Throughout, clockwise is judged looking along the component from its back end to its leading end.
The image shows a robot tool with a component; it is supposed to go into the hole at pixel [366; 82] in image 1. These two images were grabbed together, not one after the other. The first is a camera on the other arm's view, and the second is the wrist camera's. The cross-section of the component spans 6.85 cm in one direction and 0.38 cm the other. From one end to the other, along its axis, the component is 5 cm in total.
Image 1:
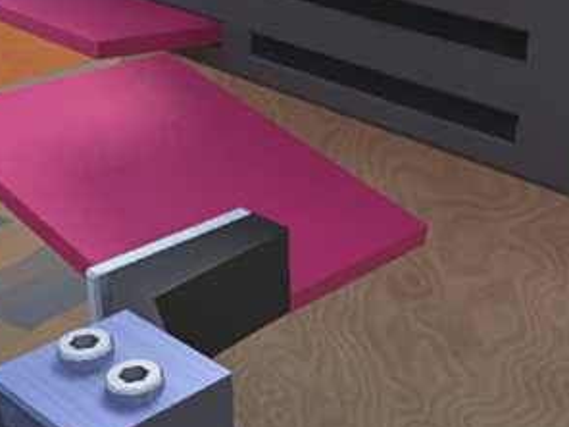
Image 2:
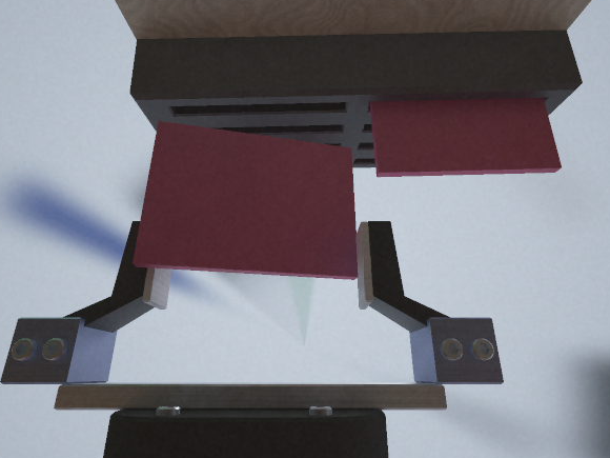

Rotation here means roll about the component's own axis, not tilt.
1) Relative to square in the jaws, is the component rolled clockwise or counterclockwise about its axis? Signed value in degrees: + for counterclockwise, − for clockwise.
-13
